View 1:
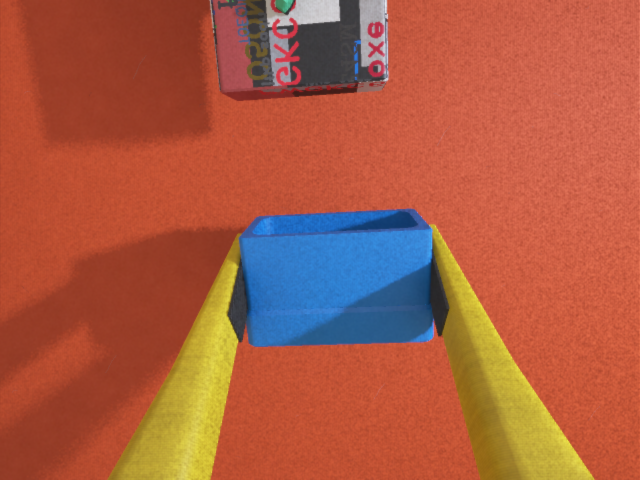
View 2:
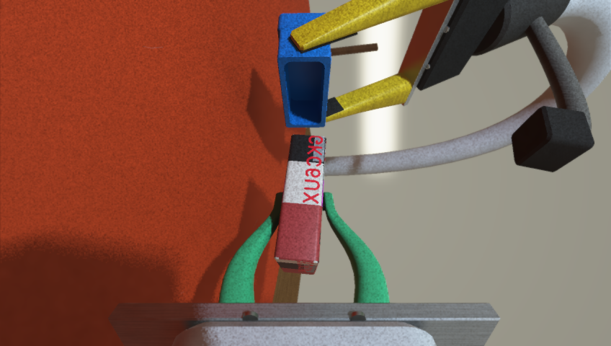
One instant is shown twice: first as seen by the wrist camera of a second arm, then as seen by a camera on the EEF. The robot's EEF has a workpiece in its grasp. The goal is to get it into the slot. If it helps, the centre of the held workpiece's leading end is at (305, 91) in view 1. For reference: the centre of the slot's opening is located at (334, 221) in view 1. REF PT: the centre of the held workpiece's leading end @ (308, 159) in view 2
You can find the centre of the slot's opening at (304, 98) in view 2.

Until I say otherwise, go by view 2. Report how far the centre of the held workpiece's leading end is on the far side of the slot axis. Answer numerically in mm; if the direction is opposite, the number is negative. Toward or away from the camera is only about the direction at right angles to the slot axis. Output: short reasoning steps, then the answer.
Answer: View 2: leading end at (308, 159), slot at (304, 98)
View 1: leading end at (305, 91), slot at (334, 221)
Let g be the gap along the axis, d the offset away from view 2's camera, and s the offset to the right in view 2
s ≈ 2.3 mm
In view 2 it looks 40.2 mm out along the axis: 0.71 g + 0.71 d - 0.01 s = 40.2
In view 1 it looks -7.8 mm across the axis (right is positive): -1.0 d - 0.03 s = -7.8
Solving: g = 48.9 mm, d = 7.7 mm
=> 7.7
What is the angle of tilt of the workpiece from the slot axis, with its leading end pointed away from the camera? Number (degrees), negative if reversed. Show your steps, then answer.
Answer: If it were straight, the workpiece would be seen about 59° from end-on
It's seen about 59° from end-on
Its tail end leans 59 - 59 = 0°
=> 0
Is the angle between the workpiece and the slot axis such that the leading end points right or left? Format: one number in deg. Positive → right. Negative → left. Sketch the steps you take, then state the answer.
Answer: Leading end at (308, 159)
50 mm back along its center line: (301, 232)
If it were straight, that would be at (308, 232)
The difference has a component of 7.3 px left
At about 1.7 px/mm, that's 7.3 / 1.7 = 4.3 mm
Its tail end leans asin(4.3 / 50) = 5° that way, so its leading end points right
=> 5
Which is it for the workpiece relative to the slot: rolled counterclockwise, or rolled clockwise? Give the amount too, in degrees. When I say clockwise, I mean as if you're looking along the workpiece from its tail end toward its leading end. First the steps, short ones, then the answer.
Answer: Across its leading end, its midline runs from (293, 158) to (322, 160)
Matched to the slot, that would run from (294, 158) to (322, 160)
So it's rolled about 1° clockwise
=> Clockwise, 1°
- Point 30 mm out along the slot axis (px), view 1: (330, 144)
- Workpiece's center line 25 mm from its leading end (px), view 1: (300, 14)
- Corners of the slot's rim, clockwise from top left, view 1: (263, 217), (407, 210), (420, 227), (249, 235)
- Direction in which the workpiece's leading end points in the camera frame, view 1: [0.06, 0.98, 0.21]
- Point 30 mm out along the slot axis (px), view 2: (304, 130)
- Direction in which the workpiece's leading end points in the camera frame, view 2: [0.09, -0.88, 0.46]
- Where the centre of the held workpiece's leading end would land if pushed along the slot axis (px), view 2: (307, 105)
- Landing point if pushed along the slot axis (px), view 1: (314, 224)
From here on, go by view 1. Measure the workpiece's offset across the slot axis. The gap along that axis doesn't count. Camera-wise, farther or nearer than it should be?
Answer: Nearer
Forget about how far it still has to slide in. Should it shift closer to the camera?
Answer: No
